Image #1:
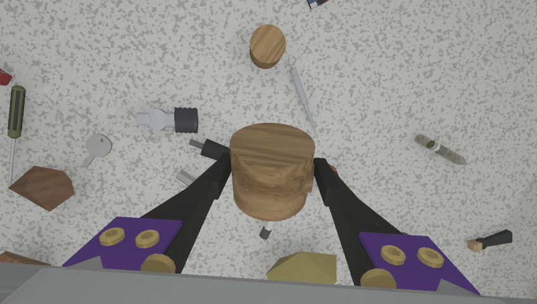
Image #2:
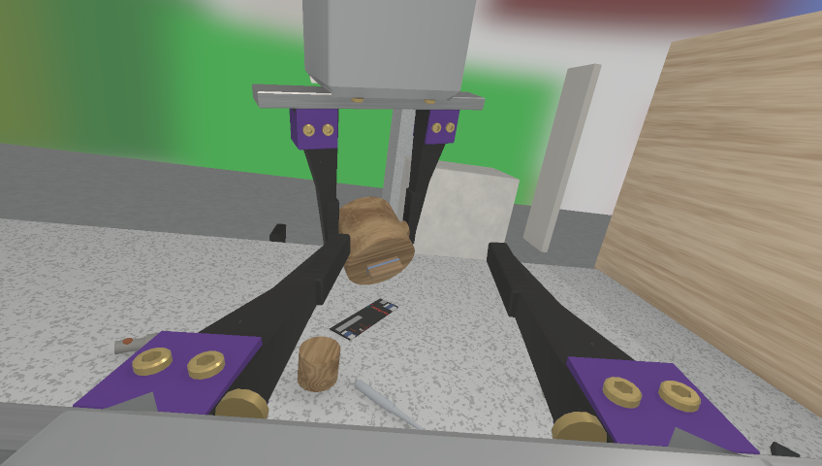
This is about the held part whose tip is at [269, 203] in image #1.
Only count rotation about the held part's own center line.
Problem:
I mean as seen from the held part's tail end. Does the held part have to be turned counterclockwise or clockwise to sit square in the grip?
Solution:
Counterclockwise
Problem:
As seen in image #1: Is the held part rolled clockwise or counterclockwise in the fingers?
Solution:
Clockwise
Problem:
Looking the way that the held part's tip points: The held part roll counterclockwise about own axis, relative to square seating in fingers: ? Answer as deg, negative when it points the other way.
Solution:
-8.3
